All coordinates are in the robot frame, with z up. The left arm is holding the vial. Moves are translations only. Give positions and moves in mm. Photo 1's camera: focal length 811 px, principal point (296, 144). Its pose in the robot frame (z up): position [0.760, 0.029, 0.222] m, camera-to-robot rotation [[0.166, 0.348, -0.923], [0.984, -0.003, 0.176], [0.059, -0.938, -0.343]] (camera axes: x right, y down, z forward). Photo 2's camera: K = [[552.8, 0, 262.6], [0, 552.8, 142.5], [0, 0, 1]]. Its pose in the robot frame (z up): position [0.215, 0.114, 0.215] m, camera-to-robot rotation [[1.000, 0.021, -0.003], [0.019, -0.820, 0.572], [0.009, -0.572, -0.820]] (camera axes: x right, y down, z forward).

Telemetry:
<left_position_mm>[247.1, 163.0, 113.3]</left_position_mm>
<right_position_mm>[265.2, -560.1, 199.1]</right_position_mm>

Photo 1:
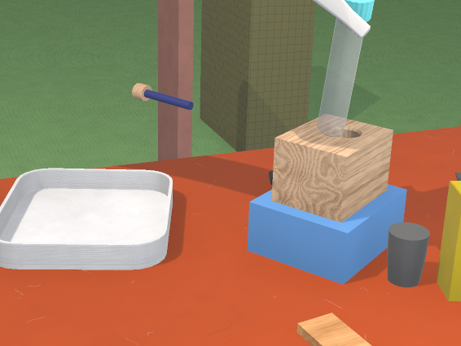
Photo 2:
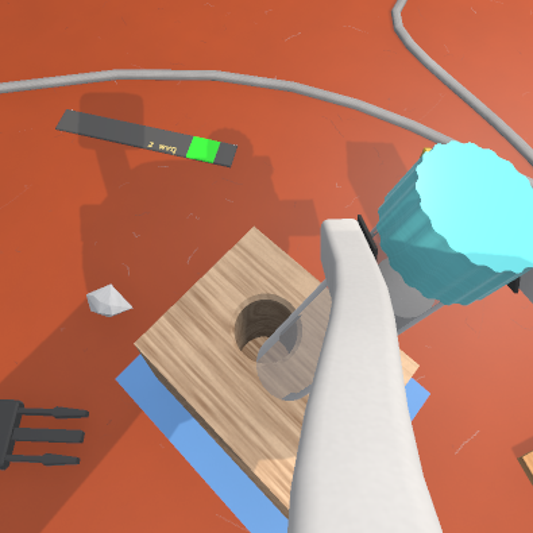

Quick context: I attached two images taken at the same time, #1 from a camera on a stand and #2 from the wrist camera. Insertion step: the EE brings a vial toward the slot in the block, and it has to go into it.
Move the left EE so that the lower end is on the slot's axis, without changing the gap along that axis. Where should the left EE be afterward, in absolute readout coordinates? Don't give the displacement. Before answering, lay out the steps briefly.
Now at [247.1, 163.0, 113.3]
Move by [-6.4, 13.0, 0.0]
x: 247.1 - 6.4 = 240.7
y: 163.0 + 13.0 = 176.0
z: 113.3 + 0.0 = 113.3
Answer: [240.7, 176.0, 113.3]
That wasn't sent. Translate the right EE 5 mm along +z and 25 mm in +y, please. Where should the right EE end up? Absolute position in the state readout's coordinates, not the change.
[265.2, -535.1, 204.1]
